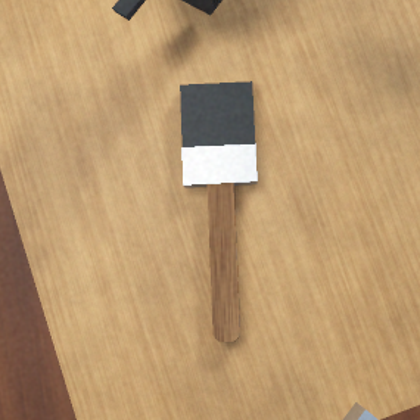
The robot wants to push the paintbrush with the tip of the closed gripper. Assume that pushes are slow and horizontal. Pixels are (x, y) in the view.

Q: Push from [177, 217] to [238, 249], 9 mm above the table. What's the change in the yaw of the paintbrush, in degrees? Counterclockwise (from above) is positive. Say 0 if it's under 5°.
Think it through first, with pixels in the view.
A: In the view, it goes mostly right.
The center of mass is at [220, 182].
The push's line passes below the center of mass.
Pushing right, below the center of mass, turns it counterclockwise.
Answer: 18
